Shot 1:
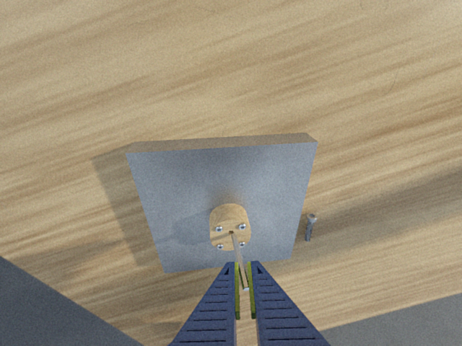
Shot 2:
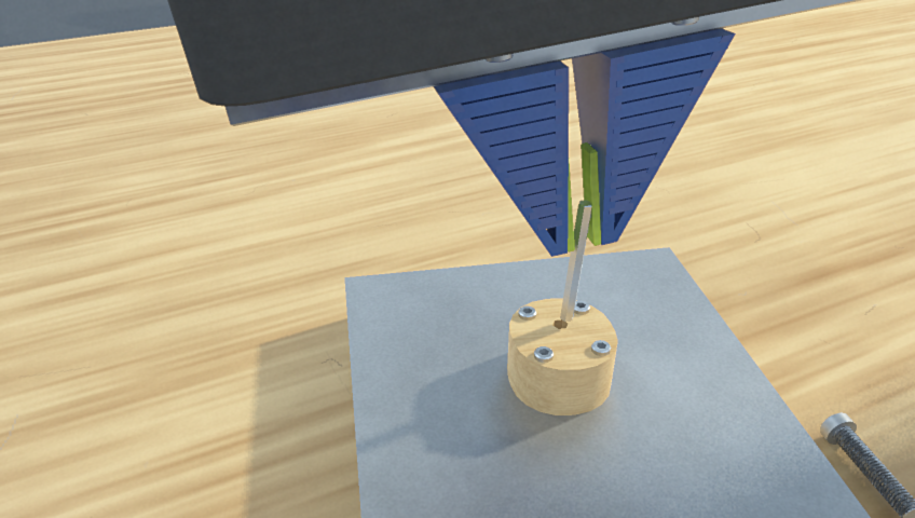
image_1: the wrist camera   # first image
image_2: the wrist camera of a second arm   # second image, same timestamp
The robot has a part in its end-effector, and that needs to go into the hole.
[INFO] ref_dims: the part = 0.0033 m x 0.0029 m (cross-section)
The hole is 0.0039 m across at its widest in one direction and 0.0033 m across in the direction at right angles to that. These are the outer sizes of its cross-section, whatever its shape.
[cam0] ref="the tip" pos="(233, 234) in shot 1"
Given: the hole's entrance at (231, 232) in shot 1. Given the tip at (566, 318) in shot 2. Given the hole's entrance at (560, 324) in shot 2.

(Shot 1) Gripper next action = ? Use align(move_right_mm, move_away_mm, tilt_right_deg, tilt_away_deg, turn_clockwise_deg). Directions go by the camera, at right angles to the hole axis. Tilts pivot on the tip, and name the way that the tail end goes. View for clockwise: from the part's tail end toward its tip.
align(-1.3, -0.2, -3, 0, 3)
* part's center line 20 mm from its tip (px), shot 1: (241, 266)
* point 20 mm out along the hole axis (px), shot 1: (235, 263)
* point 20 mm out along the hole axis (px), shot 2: (567, 253)
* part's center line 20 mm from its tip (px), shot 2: (578, 246)
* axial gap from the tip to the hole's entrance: 1.7 mm
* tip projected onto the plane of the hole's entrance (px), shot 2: (565, 323)
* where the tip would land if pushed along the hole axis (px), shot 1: (233, 232)
